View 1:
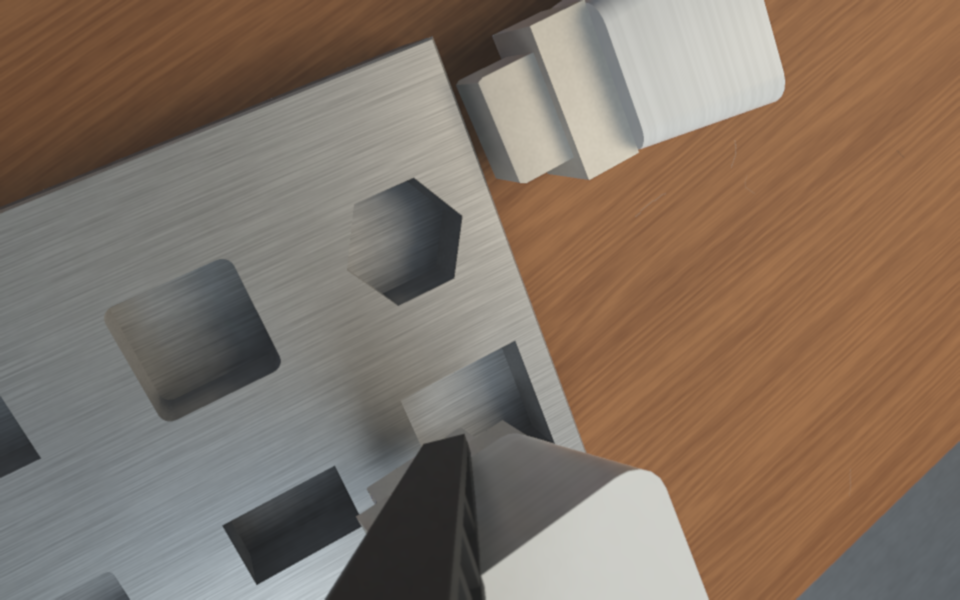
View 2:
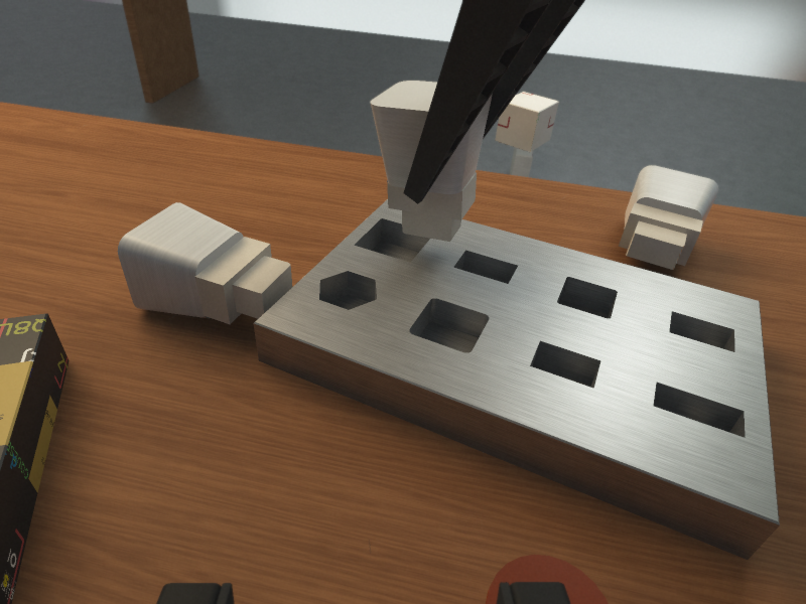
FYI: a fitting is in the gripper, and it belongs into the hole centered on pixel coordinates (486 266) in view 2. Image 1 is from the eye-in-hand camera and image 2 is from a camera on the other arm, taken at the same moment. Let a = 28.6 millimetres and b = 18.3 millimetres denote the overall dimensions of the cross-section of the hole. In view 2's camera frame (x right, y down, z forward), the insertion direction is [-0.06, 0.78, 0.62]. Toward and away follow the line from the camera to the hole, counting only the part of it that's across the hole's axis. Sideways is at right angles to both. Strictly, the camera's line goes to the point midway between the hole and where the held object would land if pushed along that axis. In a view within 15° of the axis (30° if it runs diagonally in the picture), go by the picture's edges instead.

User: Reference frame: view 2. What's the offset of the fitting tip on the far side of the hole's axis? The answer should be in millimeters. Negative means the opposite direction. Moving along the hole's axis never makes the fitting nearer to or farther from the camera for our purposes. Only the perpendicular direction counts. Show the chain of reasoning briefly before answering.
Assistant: View 2: tip at (431, 230), hole at (486, 266)
View 1: tip at (426, 482), hole at (295, 525)
Let g be the gap along the axis, d the offset away from view 2's camera, and s the offset to the right in view 2
s ≈ -30.0 mm
In view 2 it looks 13.2 mm out along the axis: 0.83 g + 0.55 d + 0.04 s = 13.2
In view 1 it looks 1.7 mm out along the axis: 0.48 g + 0.8 d + 0.36 s = 1.7
Solving: g = 11.6 mm, d = 8.7 mm
=> 8.7
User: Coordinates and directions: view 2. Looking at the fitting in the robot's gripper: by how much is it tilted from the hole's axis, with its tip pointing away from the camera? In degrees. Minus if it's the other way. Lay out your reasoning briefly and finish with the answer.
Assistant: Tip at (431, 230)
50 mm back along its center line: (432, 134)
If it were straight, that would be at (442, 136)
The difference has a component of 1.0 px away from the camera
At about 0.84 px/mm, that's 1.0 / 0.84 = 1.2 mm
Its tail end leans asin(1.2 / 50) = 1° that way, so its tip points towards the camera
=> -1
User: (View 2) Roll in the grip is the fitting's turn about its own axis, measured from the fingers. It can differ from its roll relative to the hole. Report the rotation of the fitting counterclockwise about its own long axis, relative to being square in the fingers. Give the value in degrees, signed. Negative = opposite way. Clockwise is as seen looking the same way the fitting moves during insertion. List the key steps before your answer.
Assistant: Across its tip, its midline runs from (409, 226) to (454, 234)
Square in the fingers, that would run from (410, 225) to (453, 236)
So it's rolled about 7° counterclockwise
=> 7
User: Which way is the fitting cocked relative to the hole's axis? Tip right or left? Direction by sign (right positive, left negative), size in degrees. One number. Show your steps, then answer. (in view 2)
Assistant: Tip at (431, 230)
50 mm back along its center line: (432, 134)
If it were straight, that would be at (442, 136)
The difference has a component of 9.8 px left
At about 2.18 px/mm, that's 9.8 / 2.18 = 4.5 mm
Its tail end leans asin(4.5 / 50) = 5° that way, so its tip points right
=> 5
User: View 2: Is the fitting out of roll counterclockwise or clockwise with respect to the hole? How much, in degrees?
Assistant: Counterclockwise, 2°
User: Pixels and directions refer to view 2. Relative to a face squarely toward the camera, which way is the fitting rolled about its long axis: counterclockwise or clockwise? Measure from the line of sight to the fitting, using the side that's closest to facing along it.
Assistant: Clockwise
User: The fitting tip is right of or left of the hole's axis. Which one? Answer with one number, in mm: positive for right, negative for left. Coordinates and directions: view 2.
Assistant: -30.0
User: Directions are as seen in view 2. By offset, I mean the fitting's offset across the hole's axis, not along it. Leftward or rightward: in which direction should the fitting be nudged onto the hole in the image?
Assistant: Rightward
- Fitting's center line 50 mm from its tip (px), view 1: (531, 582)
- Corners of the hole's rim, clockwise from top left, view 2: (465, 250), (518, 265), (508, 284), (453, 267)
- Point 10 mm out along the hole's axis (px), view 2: (489, 249)
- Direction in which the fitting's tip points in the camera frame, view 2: [0.03, 0.80, 0.59]
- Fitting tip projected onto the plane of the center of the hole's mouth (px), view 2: (429, 248)
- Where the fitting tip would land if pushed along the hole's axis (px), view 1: (413, 464)
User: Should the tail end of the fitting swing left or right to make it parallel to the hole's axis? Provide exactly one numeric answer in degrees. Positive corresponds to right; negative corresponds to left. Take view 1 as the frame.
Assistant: -5
